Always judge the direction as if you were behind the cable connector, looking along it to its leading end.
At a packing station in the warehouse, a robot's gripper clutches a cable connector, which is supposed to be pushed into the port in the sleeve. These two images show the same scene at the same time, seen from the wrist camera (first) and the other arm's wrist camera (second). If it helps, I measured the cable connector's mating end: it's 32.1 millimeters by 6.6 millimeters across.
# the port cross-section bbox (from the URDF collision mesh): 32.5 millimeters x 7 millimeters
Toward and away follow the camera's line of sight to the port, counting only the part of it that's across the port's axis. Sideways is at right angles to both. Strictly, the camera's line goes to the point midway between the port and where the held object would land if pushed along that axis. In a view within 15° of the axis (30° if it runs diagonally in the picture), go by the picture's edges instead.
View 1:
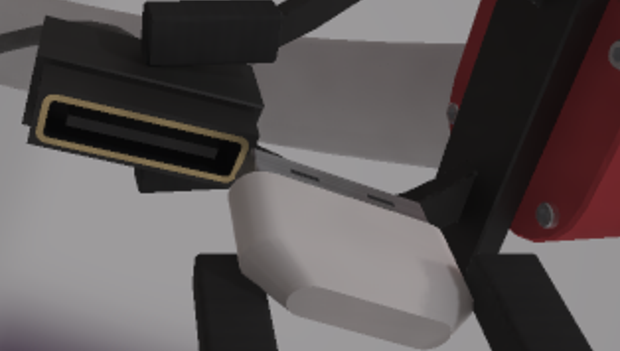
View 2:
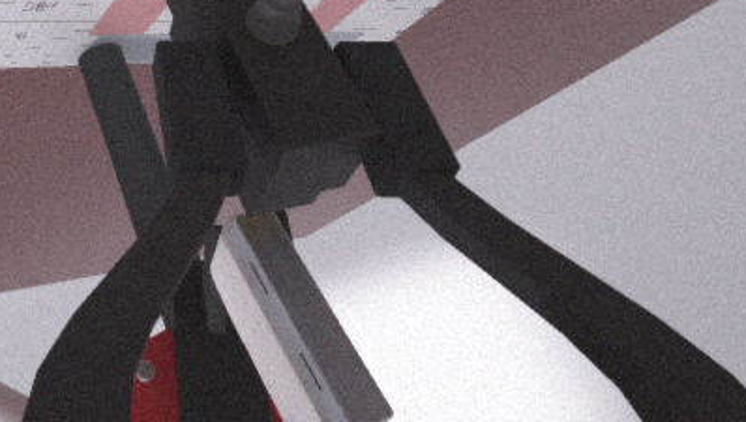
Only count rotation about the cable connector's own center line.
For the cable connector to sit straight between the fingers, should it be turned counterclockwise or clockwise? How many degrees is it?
Counterclockwise, 21.4 deg

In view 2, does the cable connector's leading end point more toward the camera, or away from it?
Toward

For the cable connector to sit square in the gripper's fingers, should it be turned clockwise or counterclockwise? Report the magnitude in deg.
Counterclockwise, 21.4 deg
